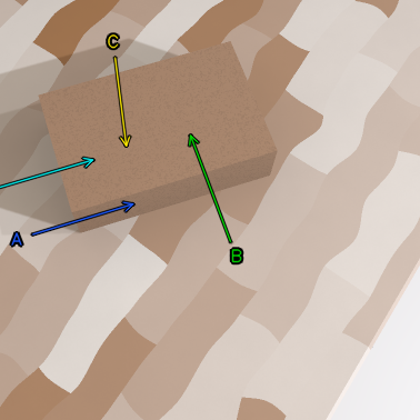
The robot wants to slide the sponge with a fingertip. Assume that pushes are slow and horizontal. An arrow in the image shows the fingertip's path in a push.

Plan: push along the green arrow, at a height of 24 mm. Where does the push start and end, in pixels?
From (230, 242) to (190, 135)

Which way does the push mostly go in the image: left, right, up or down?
up

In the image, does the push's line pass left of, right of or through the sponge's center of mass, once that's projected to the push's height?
Right of it

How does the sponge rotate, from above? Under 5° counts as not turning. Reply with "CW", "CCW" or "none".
CCW
